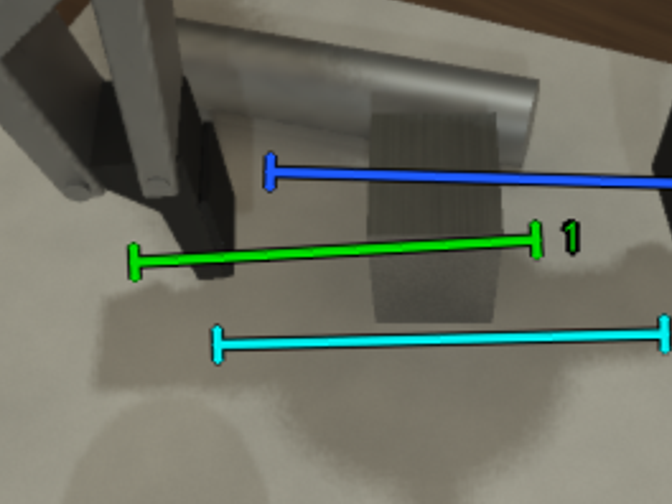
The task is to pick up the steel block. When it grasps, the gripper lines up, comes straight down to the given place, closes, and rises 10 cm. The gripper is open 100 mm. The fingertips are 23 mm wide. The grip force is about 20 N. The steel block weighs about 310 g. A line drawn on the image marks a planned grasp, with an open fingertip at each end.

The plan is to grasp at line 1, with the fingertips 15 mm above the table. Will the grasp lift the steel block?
Yes.
